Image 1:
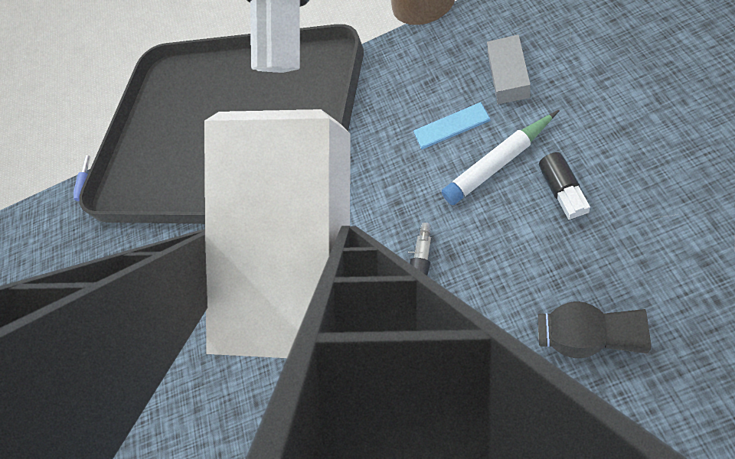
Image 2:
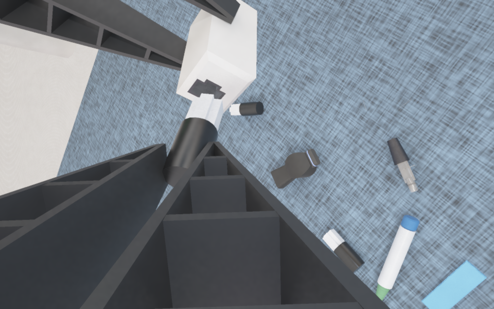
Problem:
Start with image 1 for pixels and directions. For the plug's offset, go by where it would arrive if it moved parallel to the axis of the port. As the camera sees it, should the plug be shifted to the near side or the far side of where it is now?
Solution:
the near side
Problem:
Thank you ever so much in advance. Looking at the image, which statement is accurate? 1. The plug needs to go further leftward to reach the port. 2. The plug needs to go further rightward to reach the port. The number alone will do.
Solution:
2
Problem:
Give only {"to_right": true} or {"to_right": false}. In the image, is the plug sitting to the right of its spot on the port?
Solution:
{"to_right": false}
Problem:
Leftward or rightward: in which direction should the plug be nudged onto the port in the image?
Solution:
Rightward
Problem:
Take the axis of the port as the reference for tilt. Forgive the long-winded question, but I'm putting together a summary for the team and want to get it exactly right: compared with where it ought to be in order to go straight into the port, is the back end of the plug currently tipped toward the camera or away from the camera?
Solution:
Toward
